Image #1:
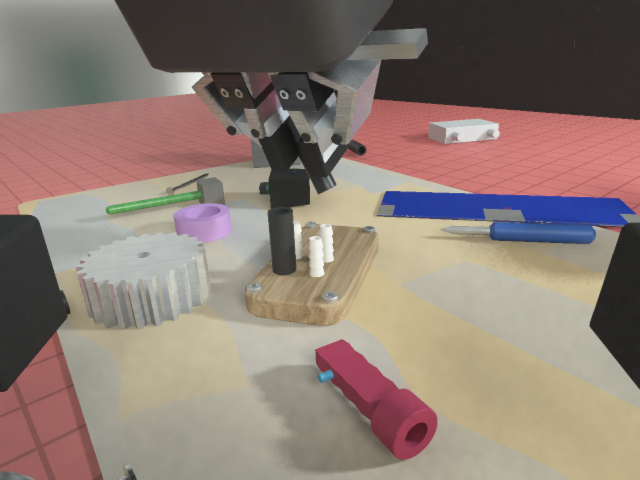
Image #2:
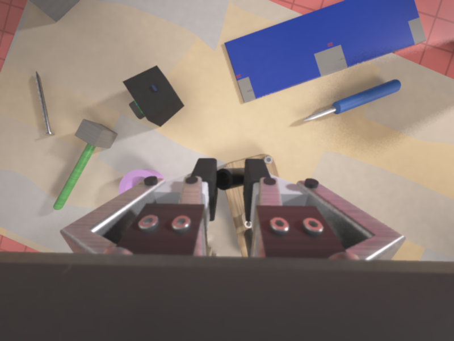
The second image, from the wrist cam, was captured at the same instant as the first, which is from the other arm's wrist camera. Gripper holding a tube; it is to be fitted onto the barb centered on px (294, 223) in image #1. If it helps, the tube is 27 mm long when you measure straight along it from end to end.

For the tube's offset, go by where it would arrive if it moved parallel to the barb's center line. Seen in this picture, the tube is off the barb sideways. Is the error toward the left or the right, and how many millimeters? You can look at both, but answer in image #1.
Toward the right, 16.3 mm

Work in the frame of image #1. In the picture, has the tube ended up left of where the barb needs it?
No

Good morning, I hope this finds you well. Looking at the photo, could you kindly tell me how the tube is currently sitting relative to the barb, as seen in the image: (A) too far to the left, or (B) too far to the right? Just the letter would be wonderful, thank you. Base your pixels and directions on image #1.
B

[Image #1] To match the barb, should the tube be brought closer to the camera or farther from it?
Closer

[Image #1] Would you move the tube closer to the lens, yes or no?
Yes

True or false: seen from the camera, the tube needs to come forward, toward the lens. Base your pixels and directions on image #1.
True

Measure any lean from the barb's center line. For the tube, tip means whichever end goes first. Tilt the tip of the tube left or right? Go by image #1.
Left

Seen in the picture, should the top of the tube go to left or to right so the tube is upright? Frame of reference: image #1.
right

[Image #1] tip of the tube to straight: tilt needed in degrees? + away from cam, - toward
+18°

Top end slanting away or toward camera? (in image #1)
away

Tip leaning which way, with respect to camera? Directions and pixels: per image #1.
Toward the camera.
